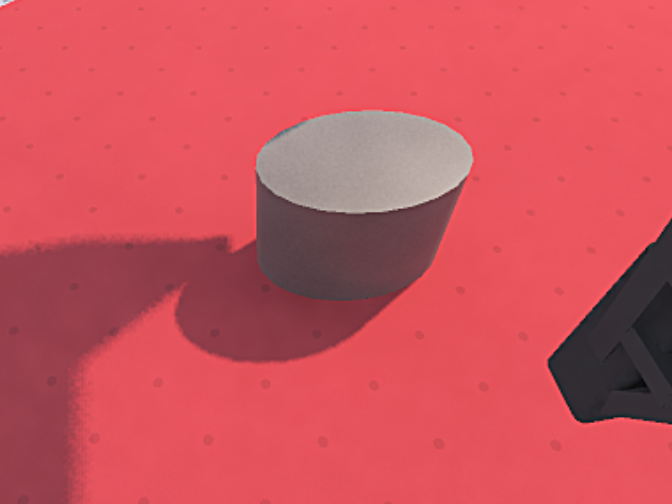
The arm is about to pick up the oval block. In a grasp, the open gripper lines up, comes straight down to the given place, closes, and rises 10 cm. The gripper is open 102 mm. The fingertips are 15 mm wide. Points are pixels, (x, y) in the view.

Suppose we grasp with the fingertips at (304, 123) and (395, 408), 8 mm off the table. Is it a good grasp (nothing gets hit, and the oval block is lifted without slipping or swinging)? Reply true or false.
true
